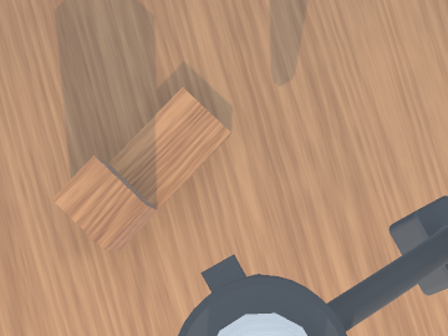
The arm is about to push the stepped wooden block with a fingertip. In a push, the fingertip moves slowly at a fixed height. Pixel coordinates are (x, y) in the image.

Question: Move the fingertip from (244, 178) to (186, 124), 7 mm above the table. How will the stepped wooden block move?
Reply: It slides, and turns counterclockwise by about 25° (seen from above).
